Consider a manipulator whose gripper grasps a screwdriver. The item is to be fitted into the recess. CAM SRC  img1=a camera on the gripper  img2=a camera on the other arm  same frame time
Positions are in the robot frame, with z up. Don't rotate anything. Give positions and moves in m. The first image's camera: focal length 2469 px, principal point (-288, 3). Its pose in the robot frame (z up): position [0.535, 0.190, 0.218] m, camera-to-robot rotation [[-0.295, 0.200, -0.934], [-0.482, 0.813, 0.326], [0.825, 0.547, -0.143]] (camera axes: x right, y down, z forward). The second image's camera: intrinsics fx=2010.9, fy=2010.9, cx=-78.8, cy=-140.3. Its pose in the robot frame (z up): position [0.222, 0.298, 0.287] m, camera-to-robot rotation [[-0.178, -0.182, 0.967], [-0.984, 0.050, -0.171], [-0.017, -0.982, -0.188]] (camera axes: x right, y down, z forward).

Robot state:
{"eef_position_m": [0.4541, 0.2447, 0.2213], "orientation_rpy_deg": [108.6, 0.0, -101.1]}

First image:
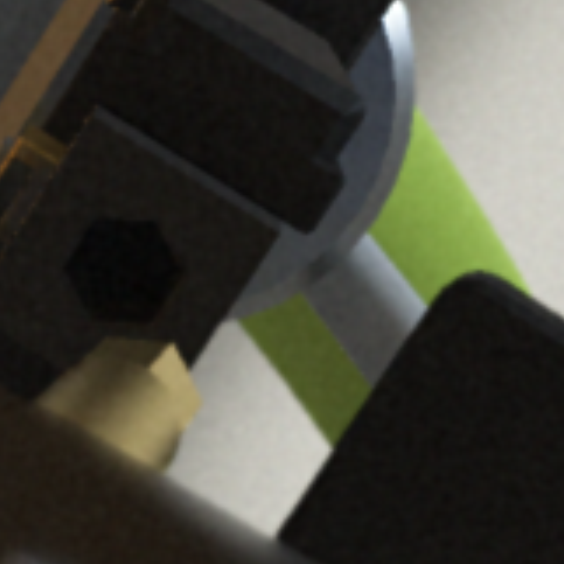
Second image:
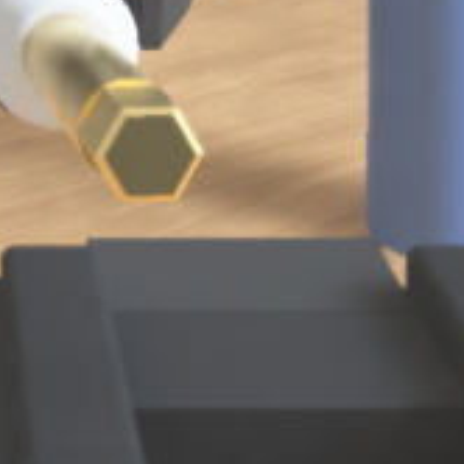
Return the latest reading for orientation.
[108.6, 0.0, -101.1]
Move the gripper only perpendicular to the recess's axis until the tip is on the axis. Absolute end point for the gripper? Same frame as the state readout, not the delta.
[0.4538, 0.2430, 0.2176]
